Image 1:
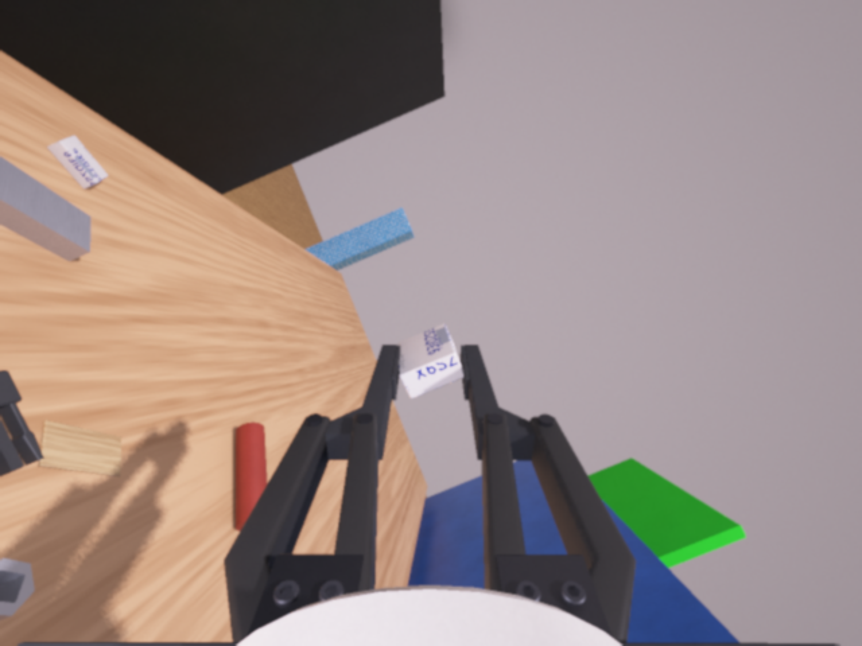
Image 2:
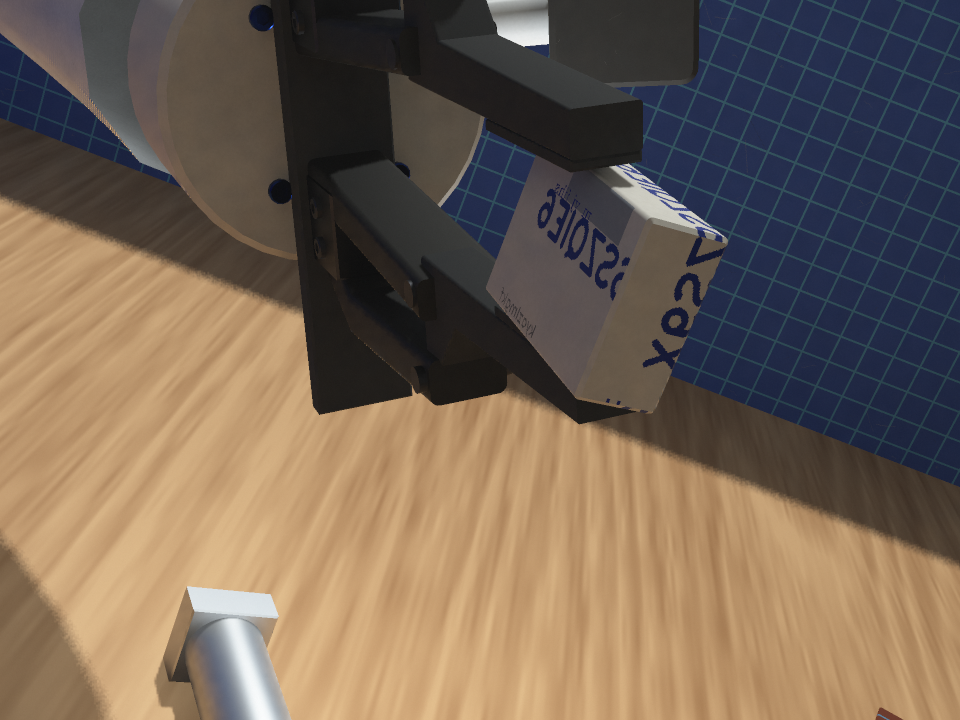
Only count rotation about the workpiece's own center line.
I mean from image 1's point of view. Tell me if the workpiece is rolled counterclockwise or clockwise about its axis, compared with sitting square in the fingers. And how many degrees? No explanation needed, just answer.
22° counterclockwise
